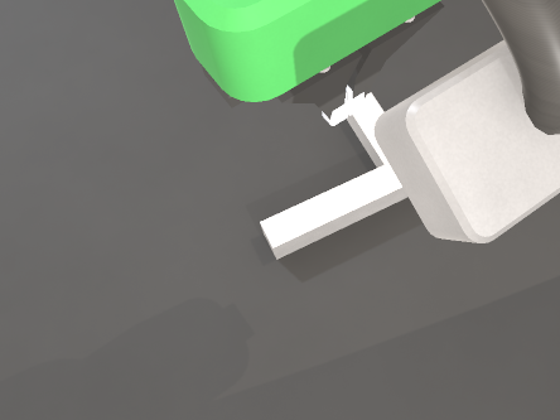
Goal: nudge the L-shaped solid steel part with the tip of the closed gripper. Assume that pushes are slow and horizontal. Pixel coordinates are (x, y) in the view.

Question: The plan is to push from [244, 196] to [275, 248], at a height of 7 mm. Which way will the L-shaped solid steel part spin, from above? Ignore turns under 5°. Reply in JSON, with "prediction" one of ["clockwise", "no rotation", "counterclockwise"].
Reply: {"prediction": "counterclockwise"}
